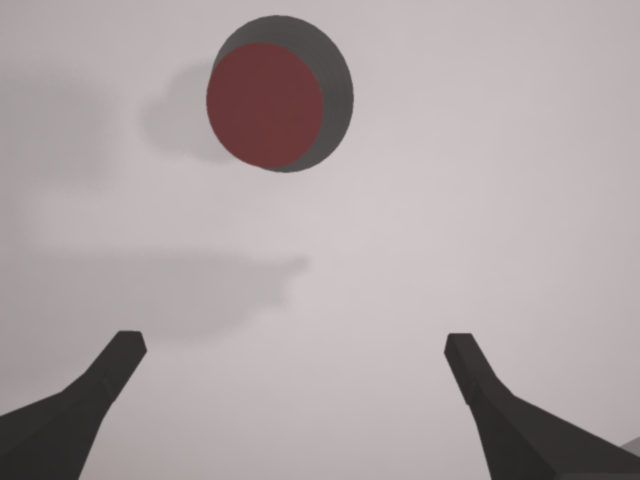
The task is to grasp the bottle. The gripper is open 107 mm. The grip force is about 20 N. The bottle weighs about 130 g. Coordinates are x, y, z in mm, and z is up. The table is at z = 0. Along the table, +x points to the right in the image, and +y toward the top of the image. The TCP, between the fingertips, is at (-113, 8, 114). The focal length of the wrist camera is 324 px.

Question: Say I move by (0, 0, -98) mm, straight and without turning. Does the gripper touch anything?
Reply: Yes.

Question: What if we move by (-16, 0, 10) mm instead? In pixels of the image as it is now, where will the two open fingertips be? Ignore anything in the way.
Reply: (83, 363) and (408, 365)

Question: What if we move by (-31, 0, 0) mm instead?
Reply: (60, 340) and (358, 342)

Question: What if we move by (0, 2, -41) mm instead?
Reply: (187, 275) and (416, 276)
